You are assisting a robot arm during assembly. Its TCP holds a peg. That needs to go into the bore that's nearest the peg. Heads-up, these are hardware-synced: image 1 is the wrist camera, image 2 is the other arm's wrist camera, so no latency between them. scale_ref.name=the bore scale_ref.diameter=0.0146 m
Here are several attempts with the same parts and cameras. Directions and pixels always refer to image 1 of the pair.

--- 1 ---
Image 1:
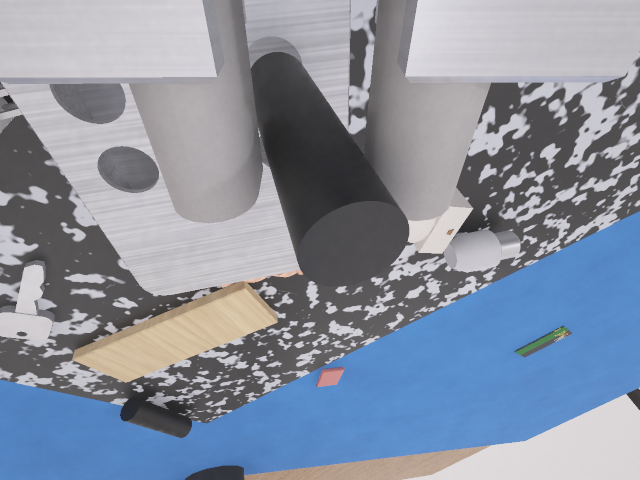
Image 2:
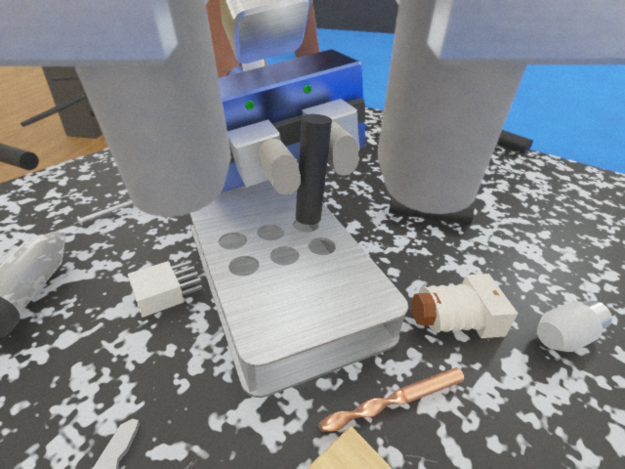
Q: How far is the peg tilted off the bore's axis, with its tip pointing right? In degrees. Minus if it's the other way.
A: -3
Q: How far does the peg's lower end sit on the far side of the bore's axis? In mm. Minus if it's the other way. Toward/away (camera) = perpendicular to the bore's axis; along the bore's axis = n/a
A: 1.6
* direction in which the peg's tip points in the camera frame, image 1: [-0.25, -0.67, 0.69]

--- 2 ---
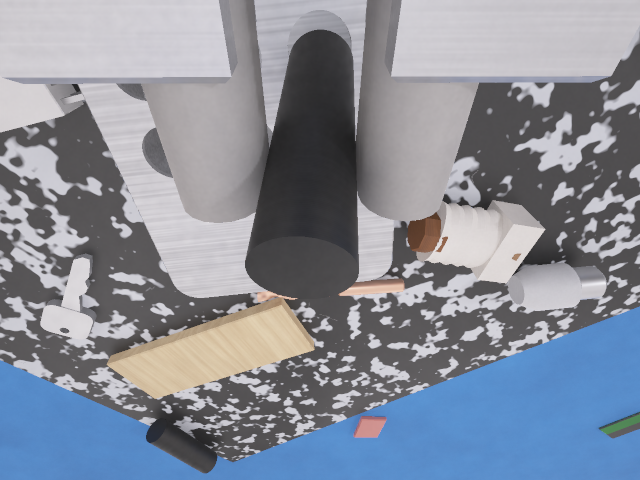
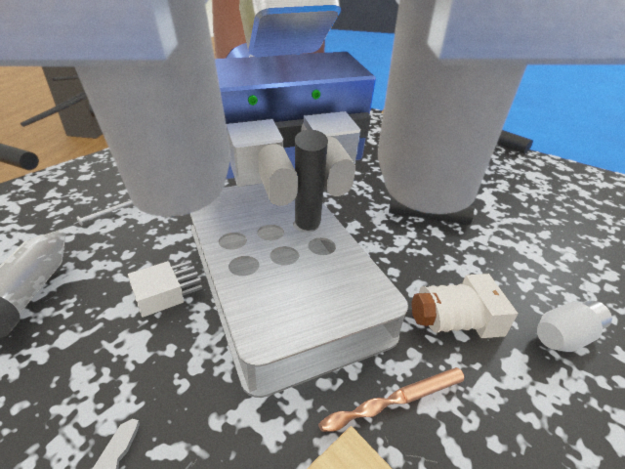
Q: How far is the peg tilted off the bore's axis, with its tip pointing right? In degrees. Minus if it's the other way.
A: 6
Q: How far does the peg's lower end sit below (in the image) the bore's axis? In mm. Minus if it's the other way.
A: 2.6
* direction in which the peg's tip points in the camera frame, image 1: [0.05, -0.79, 0.61]

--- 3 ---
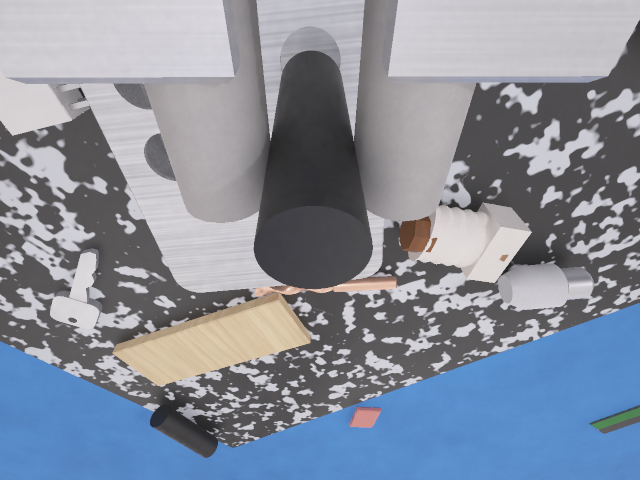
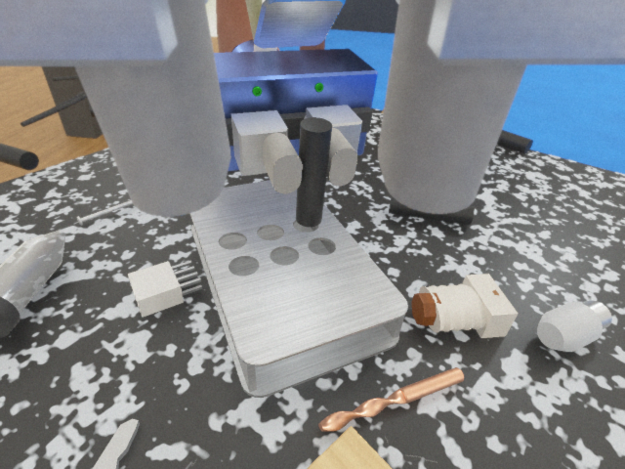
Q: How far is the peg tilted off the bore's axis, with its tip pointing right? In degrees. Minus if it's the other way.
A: 1
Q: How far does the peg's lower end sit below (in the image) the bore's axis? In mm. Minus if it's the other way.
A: 3.5
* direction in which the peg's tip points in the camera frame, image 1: [-0.02, -0.70, 0.72]

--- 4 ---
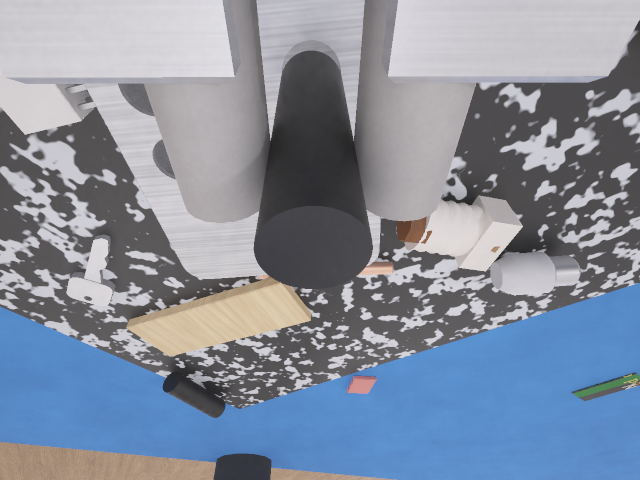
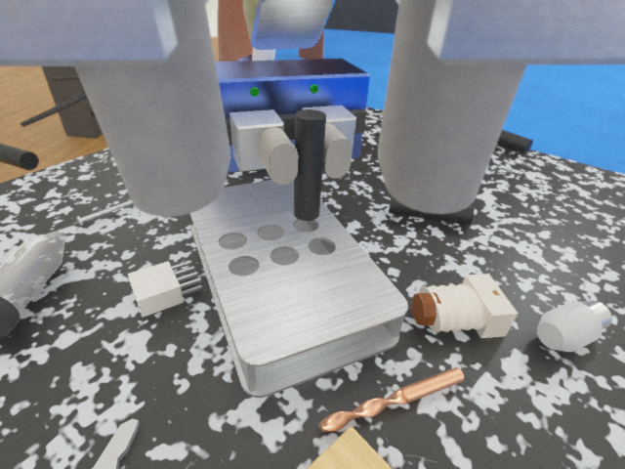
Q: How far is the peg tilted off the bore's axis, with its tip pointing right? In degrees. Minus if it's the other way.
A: 0
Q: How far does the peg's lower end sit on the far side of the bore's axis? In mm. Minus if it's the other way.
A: 0.0
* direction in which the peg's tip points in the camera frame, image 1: [-0.02, -0.70, 0.72]

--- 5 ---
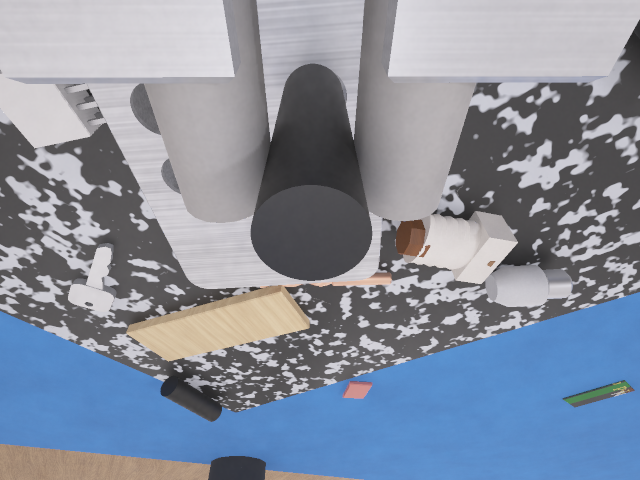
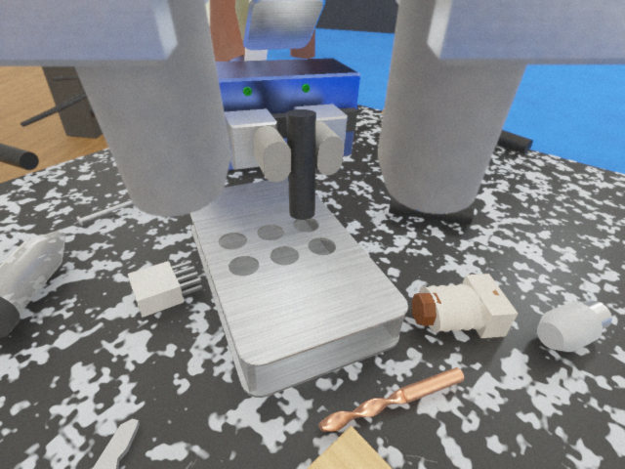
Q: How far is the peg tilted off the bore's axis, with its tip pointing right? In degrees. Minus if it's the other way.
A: 0
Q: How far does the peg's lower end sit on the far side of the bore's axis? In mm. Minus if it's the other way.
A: -2.9
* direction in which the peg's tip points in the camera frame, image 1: [-0.01, -0.63, 0.78]

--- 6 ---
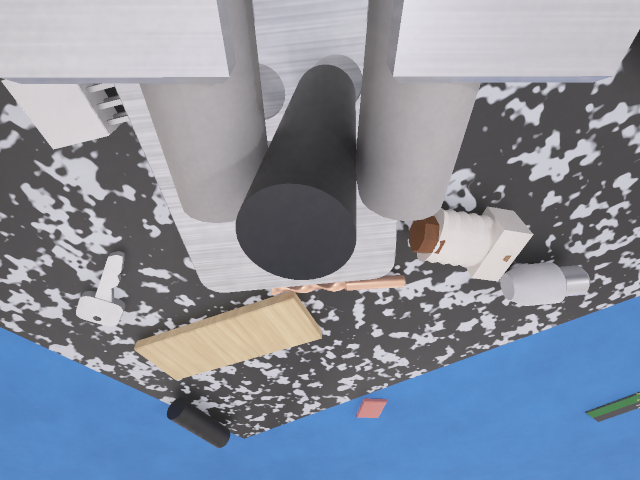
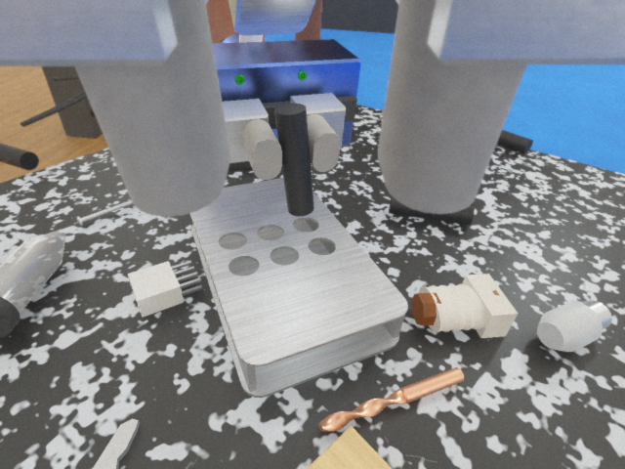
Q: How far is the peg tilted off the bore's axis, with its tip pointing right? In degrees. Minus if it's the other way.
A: 7
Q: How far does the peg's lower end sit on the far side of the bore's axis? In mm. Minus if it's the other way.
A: -1.0
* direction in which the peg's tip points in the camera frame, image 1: [0.08, -0.62, 0.78]
